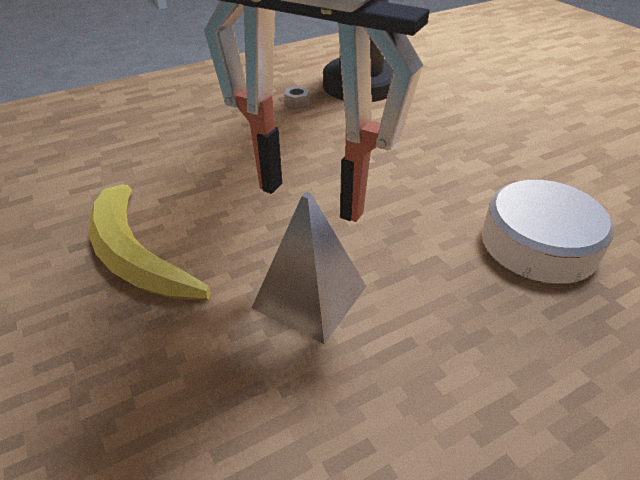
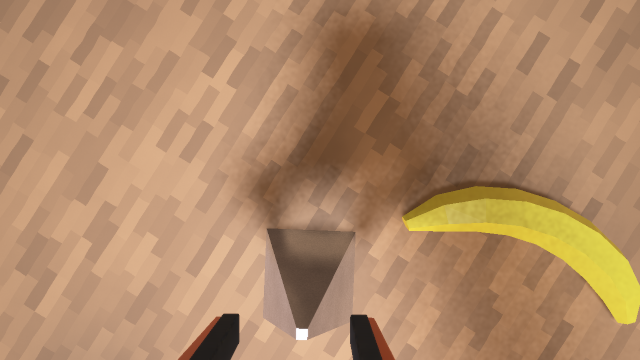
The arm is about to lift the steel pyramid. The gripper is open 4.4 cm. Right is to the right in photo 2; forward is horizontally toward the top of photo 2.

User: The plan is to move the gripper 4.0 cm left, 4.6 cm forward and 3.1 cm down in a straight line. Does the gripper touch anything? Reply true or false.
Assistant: false
